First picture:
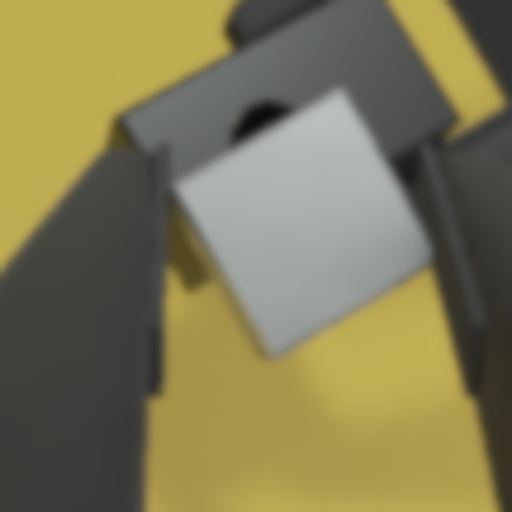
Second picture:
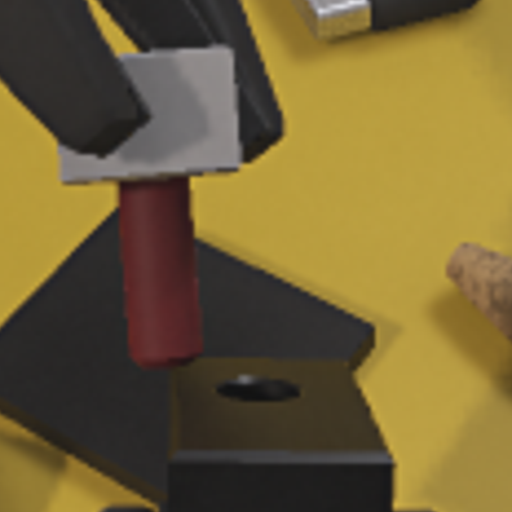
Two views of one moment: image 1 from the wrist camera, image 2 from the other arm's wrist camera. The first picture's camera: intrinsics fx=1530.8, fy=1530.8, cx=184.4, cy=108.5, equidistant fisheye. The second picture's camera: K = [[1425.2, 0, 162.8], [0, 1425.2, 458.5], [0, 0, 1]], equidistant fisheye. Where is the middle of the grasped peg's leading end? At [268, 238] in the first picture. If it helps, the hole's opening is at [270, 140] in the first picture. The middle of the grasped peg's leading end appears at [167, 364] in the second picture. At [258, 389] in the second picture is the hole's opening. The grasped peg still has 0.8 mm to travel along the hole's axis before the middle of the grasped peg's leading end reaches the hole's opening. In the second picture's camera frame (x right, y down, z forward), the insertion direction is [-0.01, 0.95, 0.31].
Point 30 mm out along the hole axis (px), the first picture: [328, 58]

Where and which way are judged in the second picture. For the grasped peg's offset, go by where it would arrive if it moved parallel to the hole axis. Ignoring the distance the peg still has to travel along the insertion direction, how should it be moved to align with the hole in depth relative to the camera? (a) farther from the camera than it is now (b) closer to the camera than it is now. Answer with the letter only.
b
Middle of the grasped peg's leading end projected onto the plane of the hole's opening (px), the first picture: [267, 239]
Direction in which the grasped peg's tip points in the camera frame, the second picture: [0.08, 0.98, 0.19]

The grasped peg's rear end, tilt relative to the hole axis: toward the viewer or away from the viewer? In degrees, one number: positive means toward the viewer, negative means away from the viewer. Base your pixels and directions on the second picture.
-7.0

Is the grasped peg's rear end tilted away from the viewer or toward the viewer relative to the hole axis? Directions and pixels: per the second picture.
Away
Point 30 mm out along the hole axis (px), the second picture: [266, 81]
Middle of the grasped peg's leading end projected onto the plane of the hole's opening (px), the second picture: [167, 372]
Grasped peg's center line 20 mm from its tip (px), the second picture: [152, 168]

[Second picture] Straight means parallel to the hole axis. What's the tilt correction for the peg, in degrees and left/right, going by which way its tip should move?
5.2° left

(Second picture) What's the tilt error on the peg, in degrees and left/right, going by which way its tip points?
5.2° right
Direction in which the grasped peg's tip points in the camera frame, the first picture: [-0.05, 0.12, 0.99]

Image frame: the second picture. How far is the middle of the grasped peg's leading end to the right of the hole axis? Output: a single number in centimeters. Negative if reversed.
-0.9
